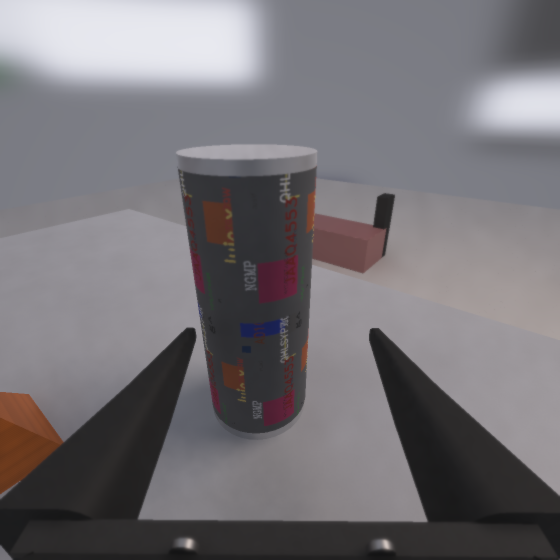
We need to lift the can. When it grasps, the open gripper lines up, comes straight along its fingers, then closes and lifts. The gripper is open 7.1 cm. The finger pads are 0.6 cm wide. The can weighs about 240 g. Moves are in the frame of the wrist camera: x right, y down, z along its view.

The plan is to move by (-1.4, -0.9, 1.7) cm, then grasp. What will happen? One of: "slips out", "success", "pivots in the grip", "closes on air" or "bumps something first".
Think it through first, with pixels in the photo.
Open fingertips: (176, 307) and (328, 307)
Their height above the table: 6.7 cm
Way in: clear.
The fingers overlap it by 2.0 cm from their tips.
Width at the pads: 5.0 cm
Once gripped, the pads press on it about 15° from head-on.
Weight: about 240 g
Center of mass: (254, 299)
The pads can hold that.
Answer: success

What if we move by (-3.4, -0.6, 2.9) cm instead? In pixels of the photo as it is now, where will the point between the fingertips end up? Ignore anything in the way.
(214, 312)

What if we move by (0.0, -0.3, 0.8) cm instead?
(282, 323)
